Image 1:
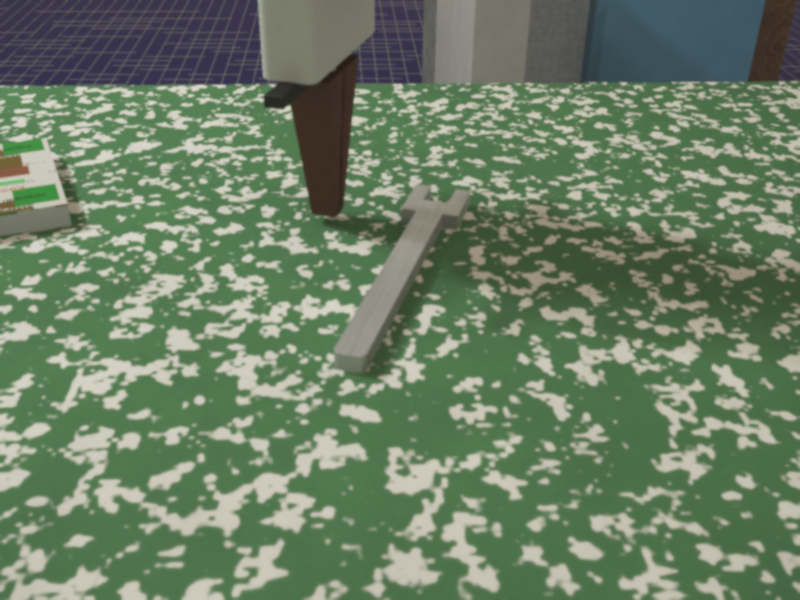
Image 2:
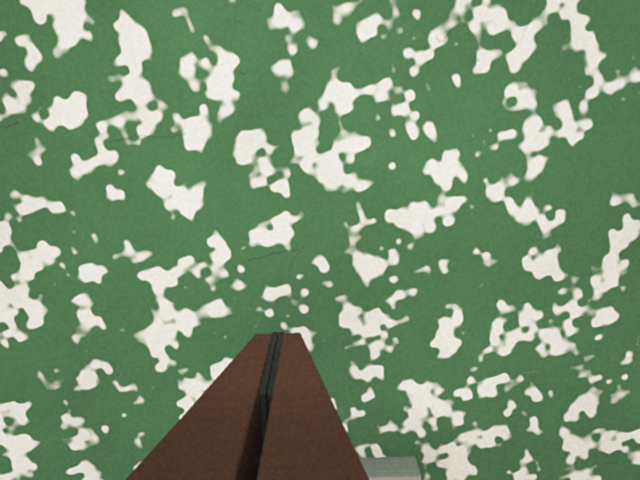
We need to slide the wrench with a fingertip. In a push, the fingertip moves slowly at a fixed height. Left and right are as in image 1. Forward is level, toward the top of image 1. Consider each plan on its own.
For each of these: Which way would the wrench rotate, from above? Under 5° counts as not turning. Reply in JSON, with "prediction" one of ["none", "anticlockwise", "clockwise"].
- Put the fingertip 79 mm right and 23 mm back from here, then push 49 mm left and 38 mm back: {"prediction": "none"}
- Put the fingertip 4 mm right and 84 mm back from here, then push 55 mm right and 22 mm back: {"prediction": "anticlockwise"}
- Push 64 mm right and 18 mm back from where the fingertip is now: {"prediction": "clockwise"}
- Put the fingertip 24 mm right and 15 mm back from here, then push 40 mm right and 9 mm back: {"prediction": "clockwise"}
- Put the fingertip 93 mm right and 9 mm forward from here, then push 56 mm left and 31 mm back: {"prediction": "anticlockwise"}
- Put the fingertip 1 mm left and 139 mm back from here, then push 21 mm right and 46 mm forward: {"prediction": "none"}
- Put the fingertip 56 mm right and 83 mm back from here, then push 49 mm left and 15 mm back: {"prediction": "clockwise"}
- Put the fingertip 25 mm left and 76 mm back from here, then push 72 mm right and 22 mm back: {"prediction": "anticlockwise"}
